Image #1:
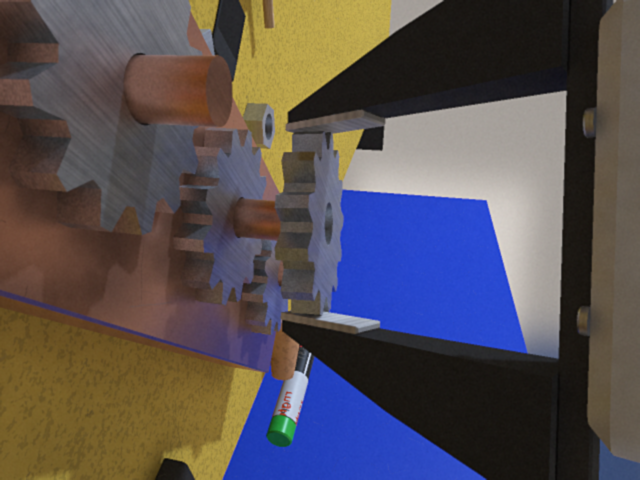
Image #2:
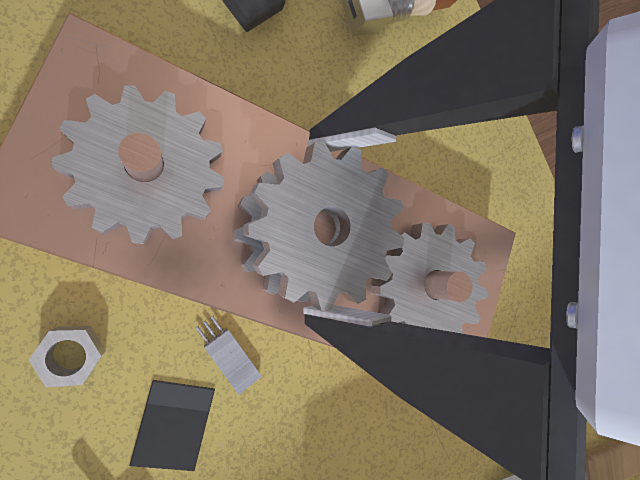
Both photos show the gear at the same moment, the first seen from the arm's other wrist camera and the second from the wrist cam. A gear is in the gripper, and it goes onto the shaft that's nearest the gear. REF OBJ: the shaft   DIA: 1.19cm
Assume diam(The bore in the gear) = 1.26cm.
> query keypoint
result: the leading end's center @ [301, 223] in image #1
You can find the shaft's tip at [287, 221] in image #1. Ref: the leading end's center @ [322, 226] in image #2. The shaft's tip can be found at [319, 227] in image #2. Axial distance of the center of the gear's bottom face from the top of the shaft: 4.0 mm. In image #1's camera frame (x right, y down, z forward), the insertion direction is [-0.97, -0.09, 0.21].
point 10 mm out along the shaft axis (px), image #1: [320, 224]
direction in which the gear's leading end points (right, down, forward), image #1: [-0.97, -0.03, 0.25]
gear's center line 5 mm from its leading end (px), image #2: [328, 226]
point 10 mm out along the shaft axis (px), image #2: [329, 225]
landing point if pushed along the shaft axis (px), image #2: [319, 227]
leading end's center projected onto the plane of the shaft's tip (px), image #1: [288, 221]
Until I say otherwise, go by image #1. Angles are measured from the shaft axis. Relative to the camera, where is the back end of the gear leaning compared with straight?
Toward the camera
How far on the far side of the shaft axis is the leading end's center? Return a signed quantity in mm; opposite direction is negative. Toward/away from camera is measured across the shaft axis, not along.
0.2
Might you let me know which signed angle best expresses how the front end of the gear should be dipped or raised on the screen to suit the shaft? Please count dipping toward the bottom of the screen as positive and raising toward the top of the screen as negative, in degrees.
-3.9°
